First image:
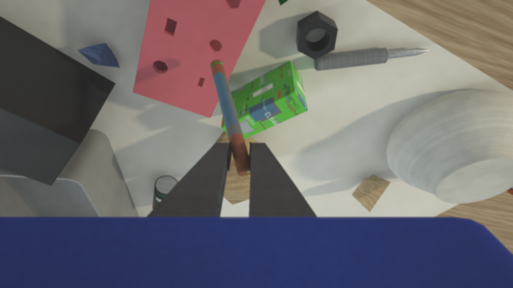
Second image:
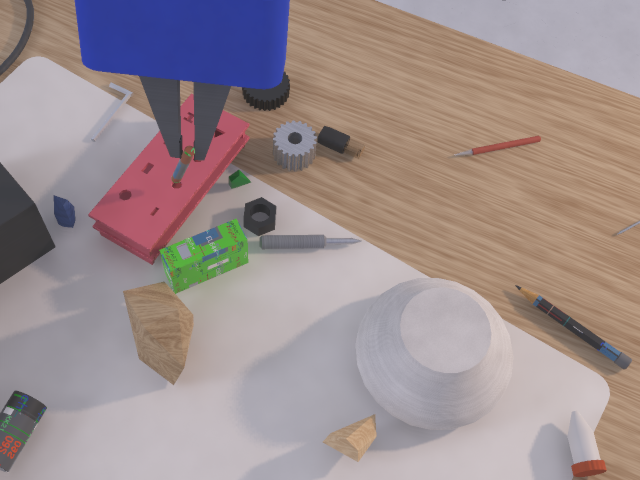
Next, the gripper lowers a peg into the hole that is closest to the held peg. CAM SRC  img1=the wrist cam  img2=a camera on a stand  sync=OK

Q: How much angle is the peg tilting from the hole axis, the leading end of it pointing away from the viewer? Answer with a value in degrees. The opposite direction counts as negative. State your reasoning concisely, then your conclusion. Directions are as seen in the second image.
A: Leading end at [176, 178]
50 mm back along its center line: [185, 160]
If it were straight, that would be at [169, 141]
The difference has a component of 17.9 px toward the viewer
At about 1.15 px/mm, that's 17.9 / 1.15 = 15.6 mm
Its rear end leans asin(15.6 / 50) = 18° that way, so its leading end points away from the viewer
=> 18
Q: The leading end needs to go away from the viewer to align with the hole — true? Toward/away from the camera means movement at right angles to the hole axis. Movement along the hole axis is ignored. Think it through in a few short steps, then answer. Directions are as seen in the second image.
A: The second image: leading end at [176, 178], hole at [176, 184]
The first image: leading end at [216, 63], hole at [215, 46]
Let g be the gap along the axis, d the offset away from the second image's camera, and s the offset to the right in the second image
s ≈ 0.3 mm
In the second image it looks 4.1 mm out along the axis: 0.53 g + 0.85 d = 4.1
In the first image it looks 9.6 mm out along the axis: 0.48 g - 0.72 d - 0.49 s = 9.6
Solving: g = 14.2 mm, d = -4.1 mm
=> yes
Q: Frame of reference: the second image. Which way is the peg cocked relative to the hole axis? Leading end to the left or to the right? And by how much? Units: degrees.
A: left, 10 deg
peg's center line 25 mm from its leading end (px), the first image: [224, 95]
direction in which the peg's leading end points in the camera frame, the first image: [-0.26, -0.85, 0.46]
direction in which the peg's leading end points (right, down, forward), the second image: [-0.29, 0.20, 0.94]
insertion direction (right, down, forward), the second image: [-0.06, 0.47, 0.88]
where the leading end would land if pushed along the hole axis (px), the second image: [177, 188]
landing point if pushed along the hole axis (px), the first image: [218, 51]
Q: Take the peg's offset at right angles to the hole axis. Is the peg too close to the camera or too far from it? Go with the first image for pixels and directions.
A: Too far
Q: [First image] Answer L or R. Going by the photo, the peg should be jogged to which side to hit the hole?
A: L
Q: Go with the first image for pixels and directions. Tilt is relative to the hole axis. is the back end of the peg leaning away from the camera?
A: yes
